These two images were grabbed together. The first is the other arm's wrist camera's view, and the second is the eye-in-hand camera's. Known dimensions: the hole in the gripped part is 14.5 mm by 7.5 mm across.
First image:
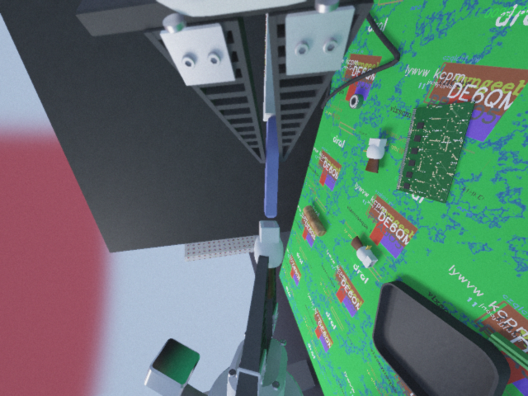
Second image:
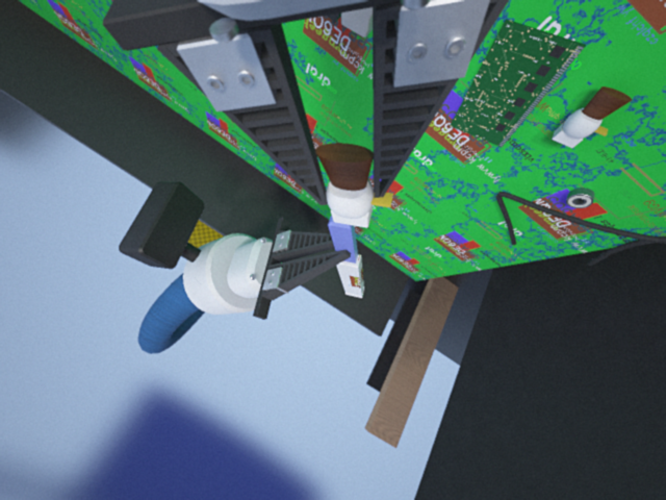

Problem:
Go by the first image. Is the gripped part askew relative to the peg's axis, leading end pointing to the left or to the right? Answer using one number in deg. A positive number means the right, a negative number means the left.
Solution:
-1

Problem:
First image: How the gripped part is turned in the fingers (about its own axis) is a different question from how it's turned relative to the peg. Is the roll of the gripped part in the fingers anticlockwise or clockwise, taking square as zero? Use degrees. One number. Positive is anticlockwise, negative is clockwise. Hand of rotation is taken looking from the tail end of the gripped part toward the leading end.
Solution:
-16

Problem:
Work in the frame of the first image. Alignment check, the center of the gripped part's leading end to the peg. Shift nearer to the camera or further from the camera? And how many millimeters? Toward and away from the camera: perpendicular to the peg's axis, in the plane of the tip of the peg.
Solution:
Nearer, 8 mm

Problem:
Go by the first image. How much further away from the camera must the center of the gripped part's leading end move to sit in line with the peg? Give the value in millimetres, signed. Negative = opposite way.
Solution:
-8

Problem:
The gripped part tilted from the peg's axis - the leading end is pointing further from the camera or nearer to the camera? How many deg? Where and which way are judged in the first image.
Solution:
Further, 1°

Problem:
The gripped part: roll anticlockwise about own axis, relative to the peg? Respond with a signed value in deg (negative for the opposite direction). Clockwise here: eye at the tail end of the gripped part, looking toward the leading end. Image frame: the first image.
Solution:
0
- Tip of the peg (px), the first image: (270, 215)
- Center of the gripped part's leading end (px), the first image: (269, 224)
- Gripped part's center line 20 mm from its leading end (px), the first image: (268, 253)
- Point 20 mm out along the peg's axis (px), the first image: (269, 247)
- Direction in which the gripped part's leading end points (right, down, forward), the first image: [0.02, -0.99, -0.12]
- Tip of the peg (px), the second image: (340, 220)
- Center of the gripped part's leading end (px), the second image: (353, 215)
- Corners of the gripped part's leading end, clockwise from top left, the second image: (338, 204), (372, 209), (367, 228), (333, 222)
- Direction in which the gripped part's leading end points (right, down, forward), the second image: [0.14, 0.42, 0.90]
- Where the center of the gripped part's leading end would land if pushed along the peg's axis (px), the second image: (353, 222)
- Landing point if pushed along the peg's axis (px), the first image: (269, 213)
